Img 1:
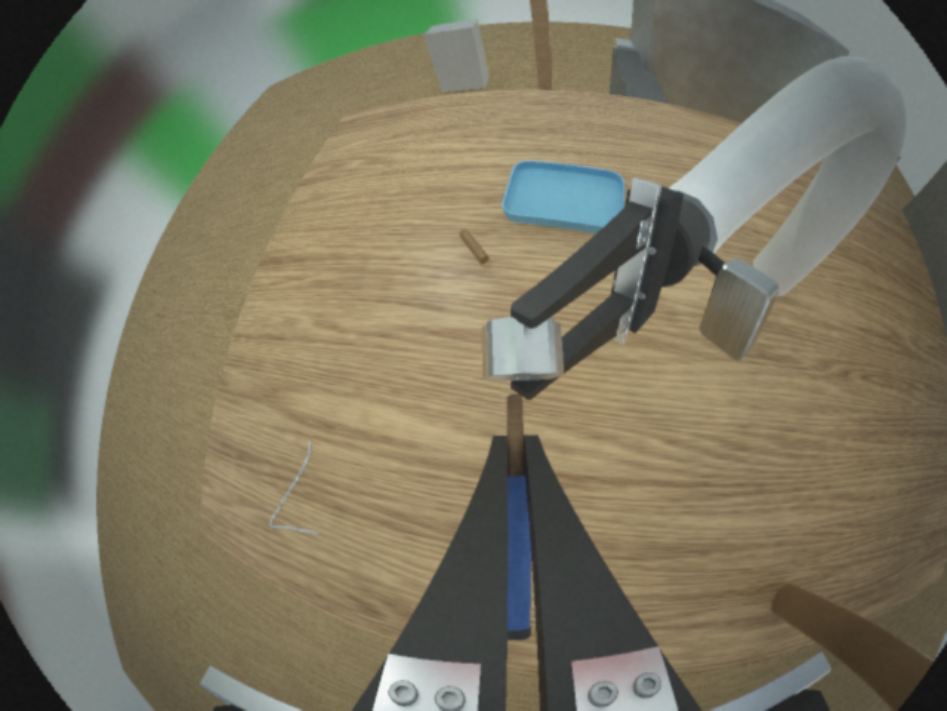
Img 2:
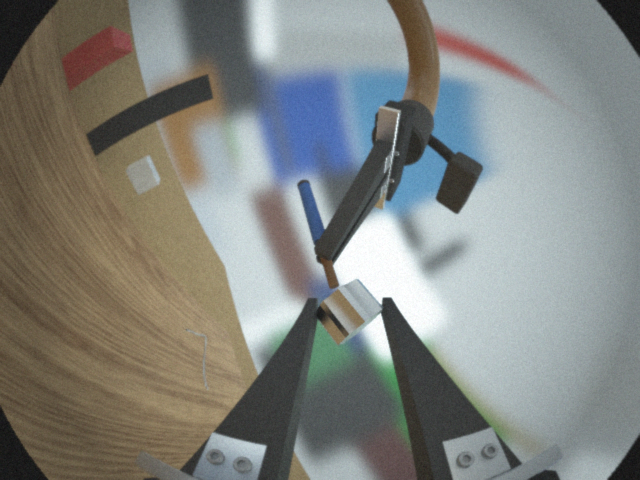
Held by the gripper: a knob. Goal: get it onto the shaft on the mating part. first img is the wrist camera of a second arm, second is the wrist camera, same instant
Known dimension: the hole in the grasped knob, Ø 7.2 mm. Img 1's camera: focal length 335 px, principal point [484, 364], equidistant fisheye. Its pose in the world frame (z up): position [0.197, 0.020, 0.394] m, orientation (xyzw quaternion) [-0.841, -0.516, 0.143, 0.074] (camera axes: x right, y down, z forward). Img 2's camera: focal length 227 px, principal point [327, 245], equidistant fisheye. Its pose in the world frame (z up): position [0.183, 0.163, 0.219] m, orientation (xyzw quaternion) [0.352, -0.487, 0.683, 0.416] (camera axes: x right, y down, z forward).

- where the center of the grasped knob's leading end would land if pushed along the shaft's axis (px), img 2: [334, 284]
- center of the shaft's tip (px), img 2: [334, 286]
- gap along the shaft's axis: 9.3 mm
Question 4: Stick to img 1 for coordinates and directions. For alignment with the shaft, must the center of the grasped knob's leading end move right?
no
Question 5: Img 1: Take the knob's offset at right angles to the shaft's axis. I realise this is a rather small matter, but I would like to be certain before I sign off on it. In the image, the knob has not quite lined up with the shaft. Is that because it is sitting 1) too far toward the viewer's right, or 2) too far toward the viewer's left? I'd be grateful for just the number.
1
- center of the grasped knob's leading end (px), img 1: [523, 377]
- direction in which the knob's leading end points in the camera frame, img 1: [0.03, 0.99, -0.13]
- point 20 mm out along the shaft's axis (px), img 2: [343, 315]
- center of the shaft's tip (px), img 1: [514, 397]
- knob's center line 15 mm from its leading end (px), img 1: [521, 344]
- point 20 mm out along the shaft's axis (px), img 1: [513, 356]
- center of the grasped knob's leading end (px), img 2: [338, 297]
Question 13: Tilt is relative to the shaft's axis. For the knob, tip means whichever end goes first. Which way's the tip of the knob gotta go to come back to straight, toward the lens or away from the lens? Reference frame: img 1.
Toward
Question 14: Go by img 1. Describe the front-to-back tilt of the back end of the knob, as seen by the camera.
Leaning toward the camera
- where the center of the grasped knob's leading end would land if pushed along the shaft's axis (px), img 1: [524, 397]
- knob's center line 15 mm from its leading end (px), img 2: [353, 316]
